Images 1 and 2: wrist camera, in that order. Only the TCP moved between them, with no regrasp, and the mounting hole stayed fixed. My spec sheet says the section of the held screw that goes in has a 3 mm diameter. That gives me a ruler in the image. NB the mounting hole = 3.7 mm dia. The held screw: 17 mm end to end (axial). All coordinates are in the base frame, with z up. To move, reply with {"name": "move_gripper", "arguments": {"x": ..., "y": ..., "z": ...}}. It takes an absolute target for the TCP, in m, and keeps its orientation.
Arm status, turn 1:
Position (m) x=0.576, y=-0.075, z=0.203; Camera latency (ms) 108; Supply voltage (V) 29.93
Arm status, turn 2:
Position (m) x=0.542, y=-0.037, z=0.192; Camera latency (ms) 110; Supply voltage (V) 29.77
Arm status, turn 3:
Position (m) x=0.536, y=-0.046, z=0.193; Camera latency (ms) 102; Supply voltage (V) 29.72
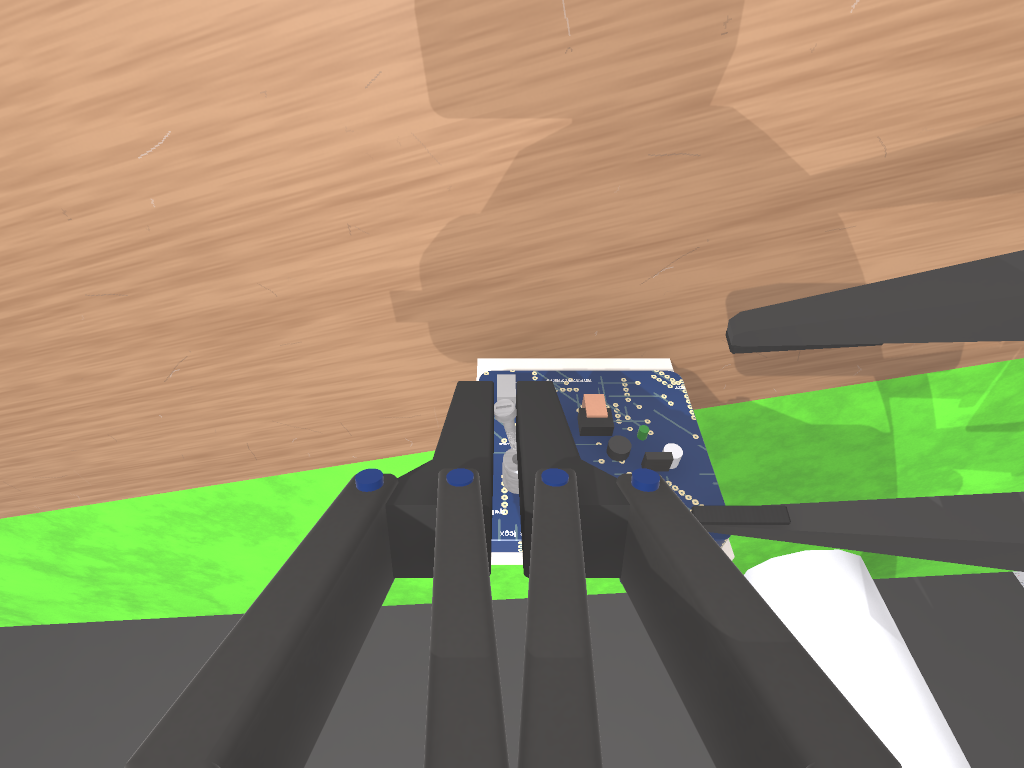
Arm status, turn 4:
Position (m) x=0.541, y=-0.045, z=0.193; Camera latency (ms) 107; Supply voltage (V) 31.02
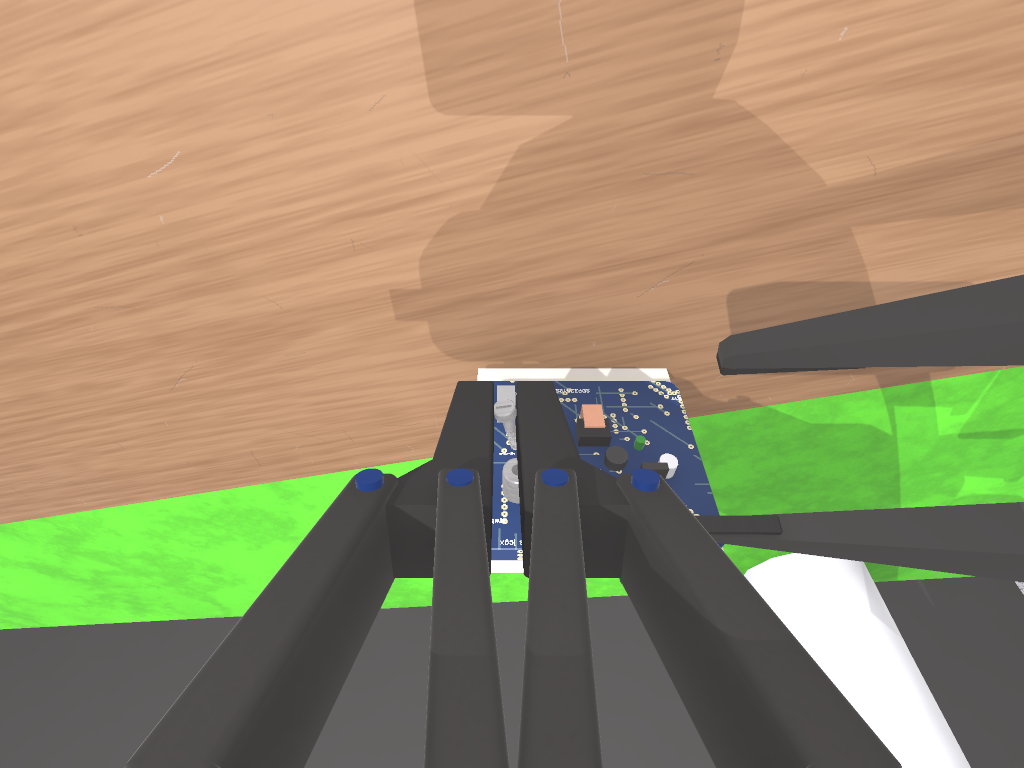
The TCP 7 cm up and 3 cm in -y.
{"name": "move_gripper", "arguments": {"x": 0.541, "y": -0.075, "z": 0.263}}
